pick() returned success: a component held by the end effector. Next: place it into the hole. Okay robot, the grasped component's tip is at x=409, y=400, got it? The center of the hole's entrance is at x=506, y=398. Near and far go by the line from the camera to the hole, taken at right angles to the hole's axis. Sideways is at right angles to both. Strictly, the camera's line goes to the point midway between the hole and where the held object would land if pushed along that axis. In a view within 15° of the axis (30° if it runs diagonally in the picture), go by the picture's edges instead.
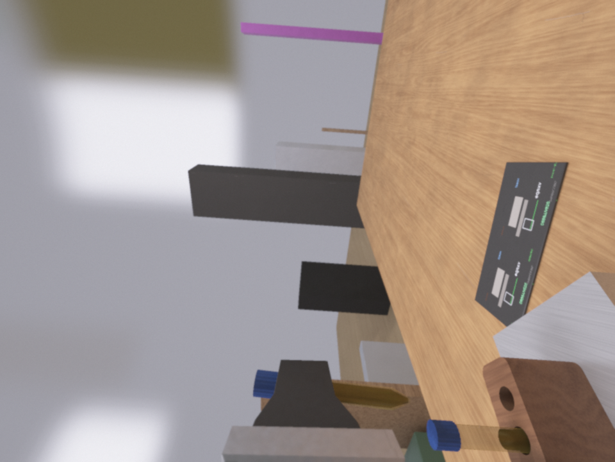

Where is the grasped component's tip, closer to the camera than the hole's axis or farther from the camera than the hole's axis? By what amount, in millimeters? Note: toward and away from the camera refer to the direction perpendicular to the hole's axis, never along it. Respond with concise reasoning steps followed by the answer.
Tip at x=409, y=400, hole at x=506, y=398
Gap along the axis ≈ 47.1 mm
Pushed straight in, it lands at x=514, y=407
Its miss has a component of 6.0 px closer to the camera
Scale that way ≈ 1.47 px/mm
Offset = 6.0 / 1.47 = 4.1 mm
Answer: closer, 4.1 mm
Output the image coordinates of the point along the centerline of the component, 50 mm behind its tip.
x=298, y=387
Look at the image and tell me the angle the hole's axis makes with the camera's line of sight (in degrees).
56 deg
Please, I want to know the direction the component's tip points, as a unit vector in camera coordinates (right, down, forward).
[0.99, 0.11, 0.00]
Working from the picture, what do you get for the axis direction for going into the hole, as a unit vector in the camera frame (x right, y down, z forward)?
[1.00, 0.07, 0.01]
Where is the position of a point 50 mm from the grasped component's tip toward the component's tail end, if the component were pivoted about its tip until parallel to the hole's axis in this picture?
x=297, y=393
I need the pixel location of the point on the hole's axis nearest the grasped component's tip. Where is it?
x=405, y=391
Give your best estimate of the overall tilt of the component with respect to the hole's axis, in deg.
2 deg
